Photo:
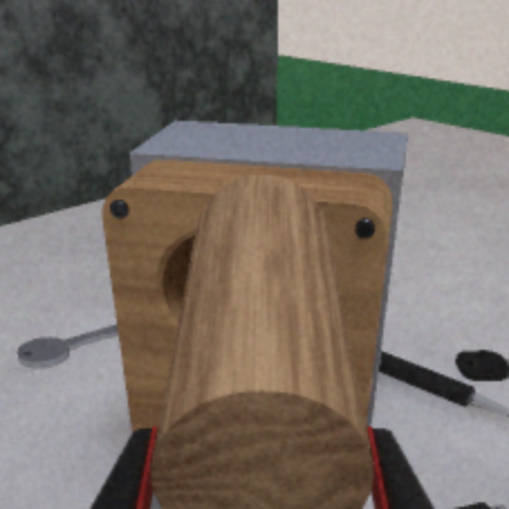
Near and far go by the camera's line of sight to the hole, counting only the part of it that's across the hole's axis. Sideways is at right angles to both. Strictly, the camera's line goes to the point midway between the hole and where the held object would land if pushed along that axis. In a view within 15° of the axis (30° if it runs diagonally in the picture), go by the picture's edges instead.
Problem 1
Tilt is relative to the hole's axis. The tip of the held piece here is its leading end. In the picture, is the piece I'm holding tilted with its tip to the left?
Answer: Yes

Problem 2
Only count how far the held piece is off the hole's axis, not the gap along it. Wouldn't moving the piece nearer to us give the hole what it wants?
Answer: No

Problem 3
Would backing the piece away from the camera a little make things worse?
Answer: No

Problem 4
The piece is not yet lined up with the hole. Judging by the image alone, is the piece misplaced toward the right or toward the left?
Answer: Toward the right
